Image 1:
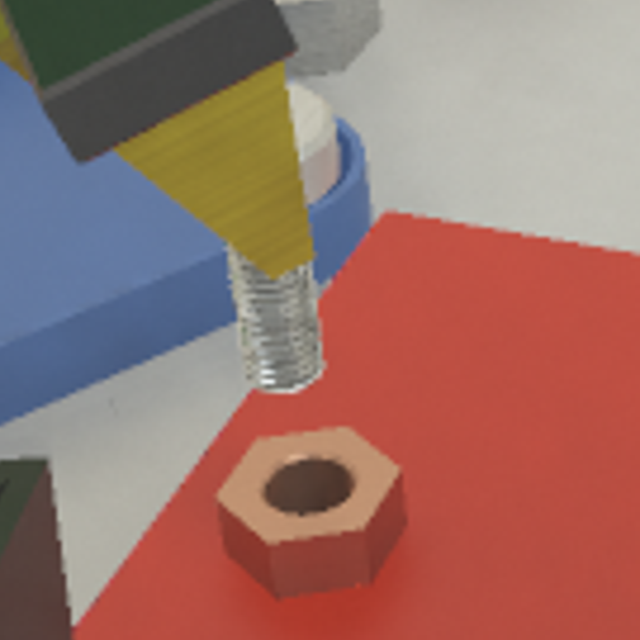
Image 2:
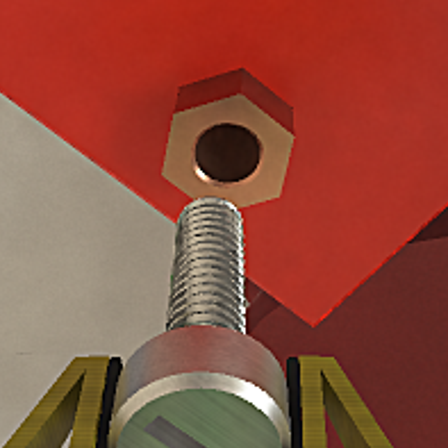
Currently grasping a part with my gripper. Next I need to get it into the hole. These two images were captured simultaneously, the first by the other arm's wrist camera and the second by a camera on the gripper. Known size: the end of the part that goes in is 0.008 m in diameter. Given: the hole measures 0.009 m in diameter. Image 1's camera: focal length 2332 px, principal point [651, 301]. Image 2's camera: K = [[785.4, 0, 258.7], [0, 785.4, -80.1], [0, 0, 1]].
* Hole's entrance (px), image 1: [308, 482]
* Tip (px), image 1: [284, 370]
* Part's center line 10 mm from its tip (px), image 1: [273, 291]
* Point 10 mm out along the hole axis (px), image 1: [297, 406]
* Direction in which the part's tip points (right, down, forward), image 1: [0.01, 0.78, 0.62]
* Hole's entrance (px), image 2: [227, 156]
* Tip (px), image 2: [210, 223]
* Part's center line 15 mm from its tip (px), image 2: [205, 319]
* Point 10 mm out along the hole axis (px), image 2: [223, 201]
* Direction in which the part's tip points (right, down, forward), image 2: [-0.03, -0.26, 0.96]
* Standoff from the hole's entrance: 13.7 mm
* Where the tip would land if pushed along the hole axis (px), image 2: [217, 159]
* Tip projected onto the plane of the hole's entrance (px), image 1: [300, 476]

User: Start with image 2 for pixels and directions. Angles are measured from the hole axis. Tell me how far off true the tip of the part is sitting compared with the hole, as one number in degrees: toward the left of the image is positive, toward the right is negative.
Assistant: 2.0°

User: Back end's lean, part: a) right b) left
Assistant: a

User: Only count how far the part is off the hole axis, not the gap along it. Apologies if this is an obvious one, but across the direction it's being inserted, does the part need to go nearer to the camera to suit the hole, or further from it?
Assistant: nearer

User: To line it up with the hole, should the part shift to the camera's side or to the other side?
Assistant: the camera's side

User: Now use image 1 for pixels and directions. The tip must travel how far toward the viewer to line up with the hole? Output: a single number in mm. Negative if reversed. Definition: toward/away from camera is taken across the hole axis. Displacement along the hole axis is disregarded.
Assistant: 1.3

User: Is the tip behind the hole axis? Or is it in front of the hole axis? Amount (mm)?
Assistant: Behind, 1.3 mm

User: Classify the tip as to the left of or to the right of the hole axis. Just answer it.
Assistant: Left
